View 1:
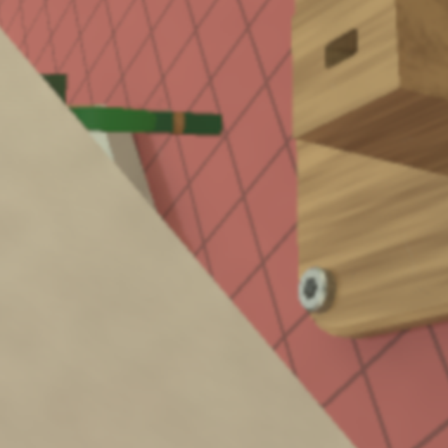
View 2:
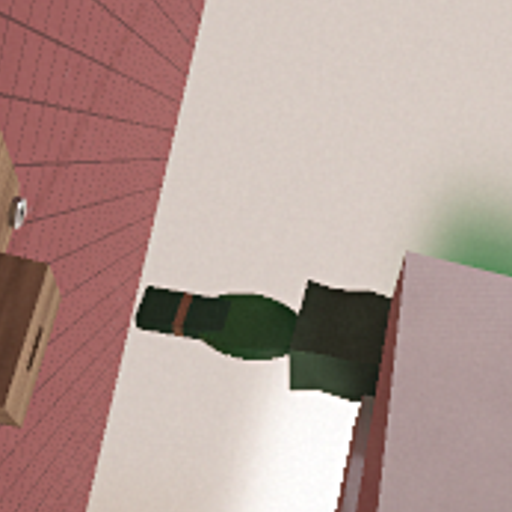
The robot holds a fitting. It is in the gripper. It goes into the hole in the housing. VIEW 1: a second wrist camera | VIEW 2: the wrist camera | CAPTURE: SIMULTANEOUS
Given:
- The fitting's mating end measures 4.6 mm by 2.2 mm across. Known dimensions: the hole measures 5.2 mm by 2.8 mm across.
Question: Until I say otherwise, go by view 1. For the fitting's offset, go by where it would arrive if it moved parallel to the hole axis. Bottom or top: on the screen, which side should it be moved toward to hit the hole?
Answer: top

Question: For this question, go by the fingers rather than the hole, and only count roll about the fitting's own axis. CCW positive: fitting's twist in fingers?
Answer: +30°

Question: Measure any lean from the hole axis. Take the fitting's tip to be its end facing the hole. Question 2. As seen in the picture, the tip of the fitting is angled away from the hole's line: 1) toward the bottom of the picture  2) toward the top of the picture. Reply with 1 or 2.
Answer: 2

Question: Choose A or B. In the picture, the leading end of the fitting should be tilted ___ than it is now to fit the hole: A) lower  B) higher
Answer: A

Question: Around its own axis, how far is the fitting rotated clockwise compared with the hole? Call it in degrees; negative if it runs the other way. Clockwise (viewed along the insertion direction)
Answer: 19

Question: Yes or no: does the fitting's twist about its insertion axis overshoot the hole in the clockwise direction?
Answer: Yes
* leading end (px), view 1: (209, 124)
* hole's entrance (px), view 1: (341, 49)
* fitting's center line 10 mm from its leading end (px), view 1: (114, 119)
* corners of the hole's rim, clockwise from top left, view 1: (324, 45), (357, 25), (358, 53), (324, 71)
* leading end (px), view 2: (141, 306)
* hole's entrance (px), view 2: (34, 348)
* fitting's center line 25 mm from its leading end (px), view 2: (371, 348)
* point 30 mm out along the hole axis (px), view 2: (298, 407)
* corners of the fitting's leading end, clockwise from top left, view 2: (147, 284), (149, 296), (136, 330), (133, 318)
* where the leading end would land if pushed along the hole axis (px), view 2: (39, 283)
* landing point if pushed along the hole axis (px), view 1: (310, 149)

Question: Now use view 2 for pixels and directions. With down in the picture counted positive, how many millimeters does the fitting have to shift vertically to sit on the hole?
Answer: 6.9 mm

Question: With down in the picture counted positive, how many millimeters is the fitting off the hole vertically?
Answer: -6.9 mm
